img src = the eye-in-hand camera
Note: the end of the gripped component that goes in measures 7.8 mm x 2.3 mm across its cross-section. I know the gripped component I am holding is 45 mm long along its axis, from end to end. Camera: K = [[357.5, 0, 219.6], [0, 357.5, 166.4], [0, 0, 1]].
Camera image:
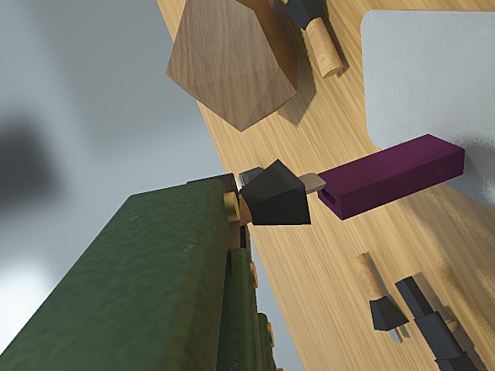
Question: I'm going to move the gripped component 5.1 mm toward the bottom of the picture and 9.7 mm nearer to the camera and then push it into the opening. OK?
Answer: Not yet. That move goes the wrong way. Shift the gripped component 5.1 mm toward the bottom of the picture and 9.7 mm further from the camera. Then guide it straight in.
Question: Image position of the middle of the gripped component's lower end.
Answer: (320, 180)
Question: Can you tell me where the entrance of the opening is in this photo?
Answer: (328, 196)
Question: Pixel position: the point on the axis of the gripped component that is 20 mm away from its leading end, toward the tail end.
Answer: (253, 205)
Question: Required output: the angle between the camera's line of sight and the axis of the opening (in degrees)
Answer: 69 degrees
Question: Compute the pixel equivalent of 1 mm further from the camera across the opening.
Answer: 1.2
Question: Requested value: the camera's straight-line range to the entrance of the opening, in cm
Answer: 11.3 cm
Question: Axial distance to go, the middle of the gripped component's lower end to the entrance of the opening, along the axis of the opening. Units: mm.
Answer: 3.8 mm
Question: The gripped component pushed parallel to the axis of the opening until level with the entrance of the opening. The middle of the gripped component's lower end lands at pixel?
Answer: (333, 175)
